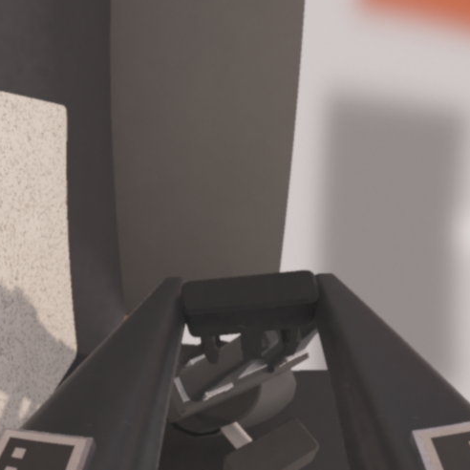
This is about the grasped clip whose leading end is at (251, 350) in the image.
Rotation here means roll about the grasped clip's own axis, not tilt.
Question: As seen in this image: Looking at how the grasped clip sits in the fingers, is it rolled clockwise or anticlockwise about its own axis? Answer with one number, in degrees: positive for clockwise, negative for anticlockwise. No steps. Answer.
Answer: -4.9
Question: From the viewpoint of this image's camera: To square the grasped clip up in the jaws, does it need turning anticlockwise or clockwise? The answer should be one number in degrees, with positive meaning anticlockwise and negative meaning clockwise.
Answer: -4.9
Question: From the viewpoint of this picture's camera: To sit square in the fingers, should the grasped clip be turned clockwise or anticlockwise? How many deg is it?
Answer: 4.9° clockwise
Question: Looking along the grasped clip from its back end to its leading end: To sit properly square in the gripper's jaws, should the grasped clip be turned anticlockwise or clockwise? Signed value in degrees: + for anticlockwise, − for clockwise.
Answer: -4.9
